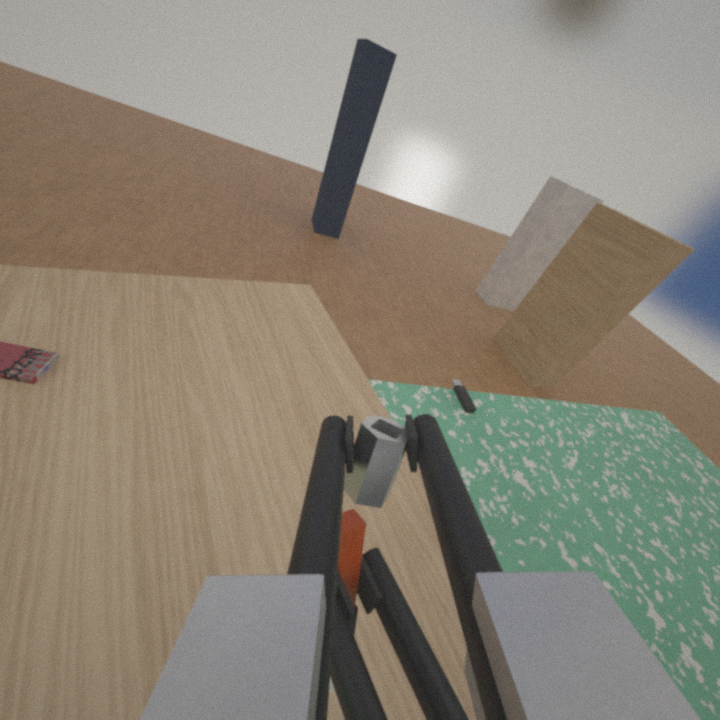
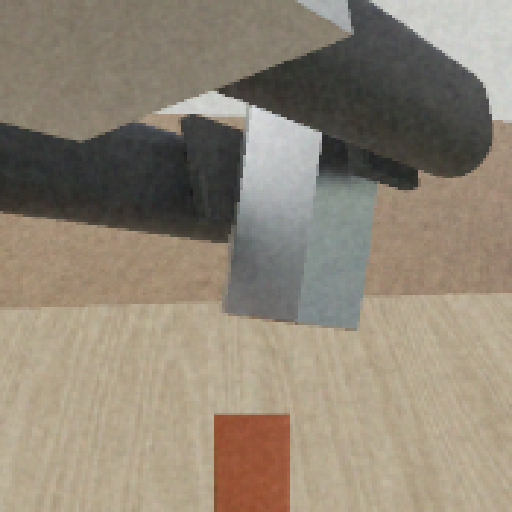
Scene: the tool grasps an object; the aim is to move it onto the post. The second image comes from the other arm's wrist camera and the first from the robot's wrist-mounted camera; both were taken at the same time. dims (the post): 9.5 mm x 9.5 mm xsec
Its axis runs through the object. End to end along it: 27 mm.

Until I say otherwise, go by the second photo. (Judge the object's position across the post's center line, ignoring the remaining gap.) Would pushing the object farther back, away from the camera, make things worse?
No
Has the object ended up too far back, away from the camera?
No
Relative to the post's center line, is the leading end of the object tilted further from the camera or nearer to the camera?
further
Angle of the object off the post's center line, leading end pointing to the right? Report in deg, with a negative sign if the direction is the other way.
-8
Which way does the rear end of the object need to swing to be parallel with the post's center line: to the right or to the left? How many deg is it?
8° left
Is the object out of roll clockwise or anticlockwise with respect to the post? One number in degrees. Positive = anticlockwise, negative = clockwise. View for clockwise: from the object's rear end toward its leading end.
33
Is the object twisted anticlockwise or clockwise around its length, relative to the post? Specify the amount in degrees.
33° anticlockwise
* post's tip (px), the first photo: (349, 519)
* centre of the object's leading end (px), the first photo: (365, 490)
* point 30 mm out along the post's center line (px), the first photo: (358, 447)
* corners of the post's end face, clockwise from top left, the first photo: (332, 515), (353, 508), (367, 524), (345, 532)
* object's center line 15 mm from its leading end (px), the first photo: (377, 456)
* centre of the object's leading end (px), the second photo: (286, 322)
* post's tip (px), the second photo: (250, 414)
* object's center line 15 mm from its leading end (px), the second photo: (302, 204)
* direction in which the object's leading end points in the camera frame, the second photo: [-0.12, 0.99, 0.09]
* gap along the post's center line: 11.9 mm
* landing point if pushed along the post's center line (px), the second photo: (287, 414)
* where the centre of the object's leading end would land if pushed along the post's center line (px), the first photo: (361, 517)
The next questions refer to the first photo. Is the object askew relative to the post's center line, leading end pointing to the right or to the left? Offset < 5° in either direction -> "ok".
left
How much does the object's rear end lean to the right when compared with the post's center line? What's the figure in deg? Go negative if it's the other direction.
10
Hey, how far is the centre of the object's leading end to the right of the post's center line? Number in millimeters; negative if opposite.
4.3
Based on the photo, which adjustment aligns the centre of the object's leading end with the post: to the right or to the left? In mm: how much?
4.3 mm left
